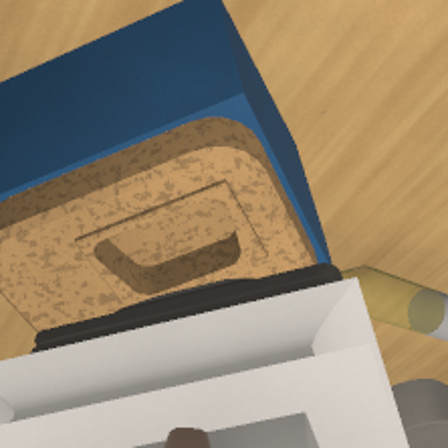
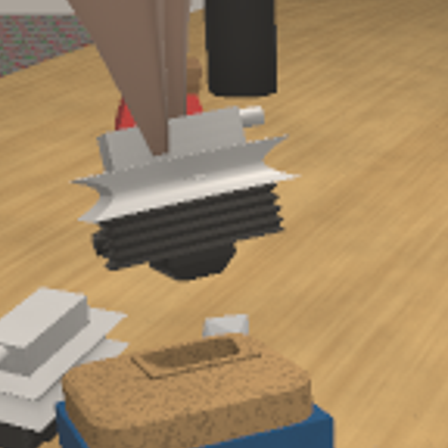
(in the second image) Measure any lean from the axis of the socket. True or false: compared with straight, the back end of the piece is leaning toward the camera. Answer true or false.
false
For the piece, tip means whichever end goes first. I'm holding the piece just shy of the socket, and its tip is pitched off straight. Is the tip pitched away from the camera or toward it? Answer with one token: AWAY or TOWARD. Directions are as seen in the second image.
TOWARD
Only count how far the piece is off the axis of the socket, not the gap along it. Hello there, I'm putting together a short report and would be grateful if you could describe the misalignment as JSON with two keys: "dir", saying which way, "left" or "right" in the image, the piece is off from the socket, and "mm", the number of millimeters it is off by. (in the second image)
{"dir": "right", "mm": 5}
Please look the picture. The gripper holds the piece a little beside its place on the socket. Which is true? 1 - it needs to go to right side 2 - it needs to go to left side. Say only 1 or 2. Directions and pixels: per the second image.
2
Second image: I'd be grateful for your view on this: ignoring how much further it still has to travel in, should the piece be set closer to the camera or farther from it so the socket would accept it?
closer
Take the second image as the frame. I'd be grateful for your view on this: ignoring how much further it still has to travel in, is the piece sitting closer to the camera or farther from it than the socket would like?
farther
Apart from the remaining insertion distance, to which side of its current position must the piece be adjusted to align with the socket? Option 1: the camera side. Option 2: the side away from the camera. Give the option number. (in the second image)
1
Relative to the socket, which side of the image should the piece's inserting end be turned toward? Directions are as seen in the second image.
Left
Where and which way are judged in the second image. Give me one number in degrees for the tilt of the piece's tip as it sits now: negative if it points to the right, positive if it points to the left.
-5°
